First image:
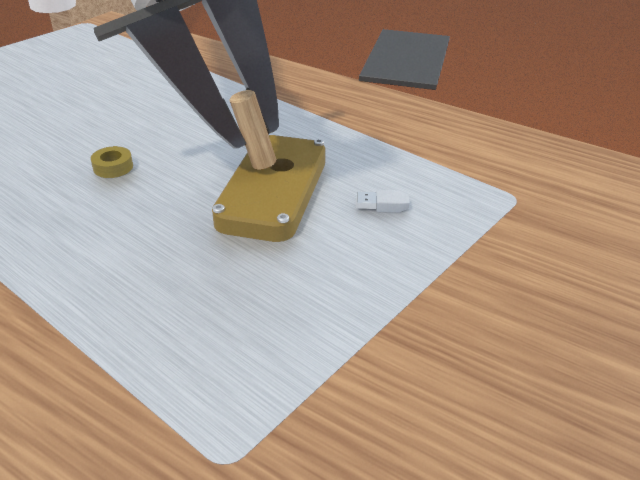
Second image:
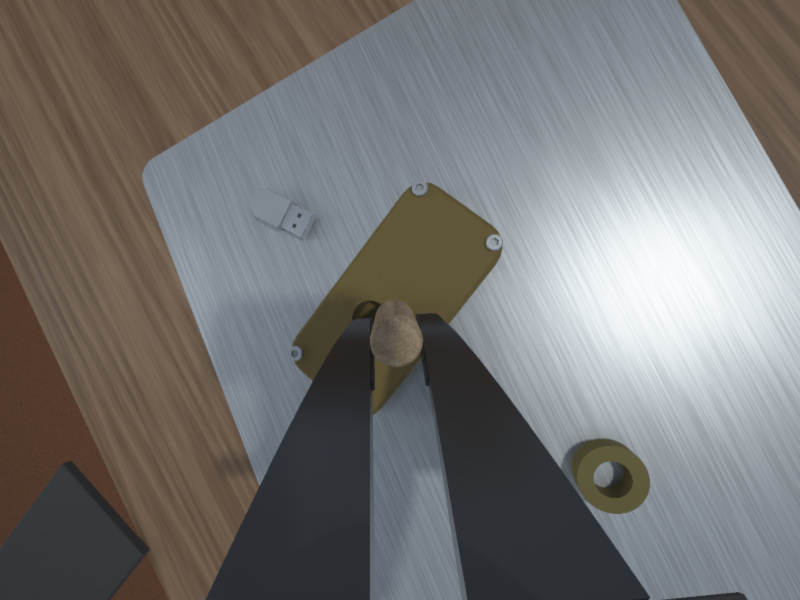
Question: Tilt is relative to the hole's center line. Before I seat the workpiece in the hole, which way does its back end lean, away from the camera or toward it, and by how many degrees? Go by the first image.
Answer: Away from the camera, by 3 degrees.
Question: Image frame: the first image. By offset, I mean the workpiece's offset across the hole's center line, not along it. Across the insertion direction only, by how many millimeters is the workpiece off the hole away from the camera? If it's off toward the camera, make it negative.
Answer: -4.7 mm
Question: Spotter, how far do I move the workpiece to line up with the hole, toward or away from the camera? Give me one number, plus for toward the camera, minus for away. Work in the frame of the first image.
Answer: -4.7 mm
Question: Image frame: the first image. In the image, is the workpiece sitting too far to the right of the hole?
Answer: No
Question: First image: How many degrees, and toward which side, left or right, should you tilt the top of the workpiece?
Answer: 14 degrees, right
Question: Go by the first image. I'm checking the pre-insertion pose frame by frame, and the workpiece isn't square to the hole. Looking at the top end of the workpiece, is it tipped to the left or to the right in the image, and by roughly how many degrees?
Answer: To the left, about 14°
